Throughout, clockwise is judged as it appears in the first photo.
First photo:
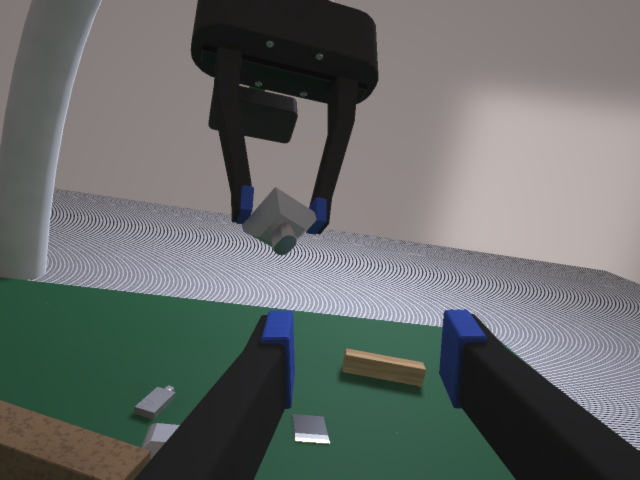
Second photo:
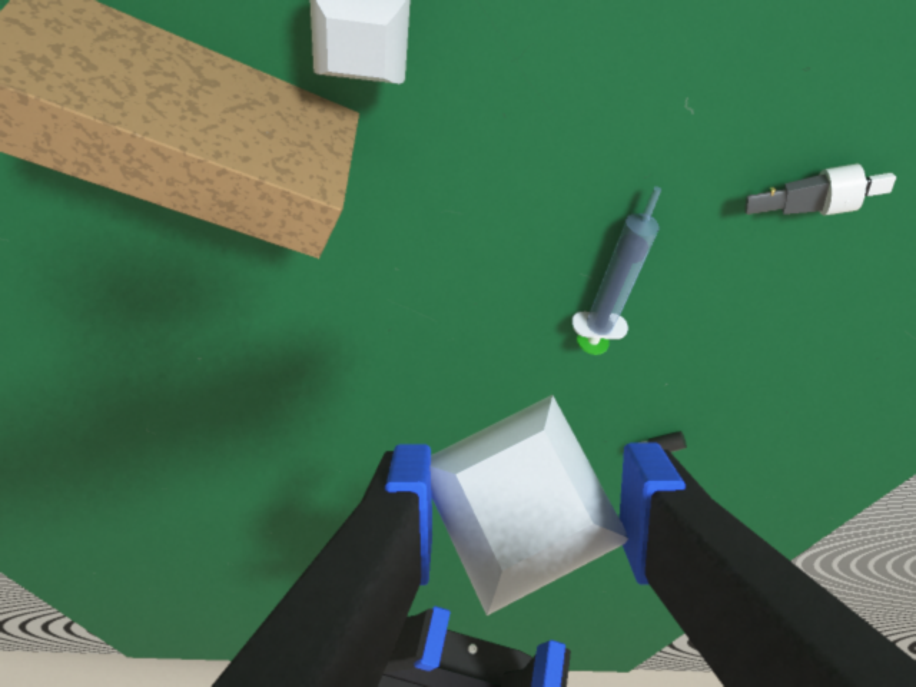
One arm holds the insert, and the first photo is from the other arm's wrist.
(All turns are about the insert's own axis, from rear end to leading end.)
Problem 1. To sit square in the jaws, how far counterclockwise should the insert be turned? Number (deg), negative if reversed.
+26
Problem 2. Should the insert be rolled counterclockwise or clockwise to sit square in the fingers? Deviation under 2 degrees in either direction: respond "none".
counterclockwise
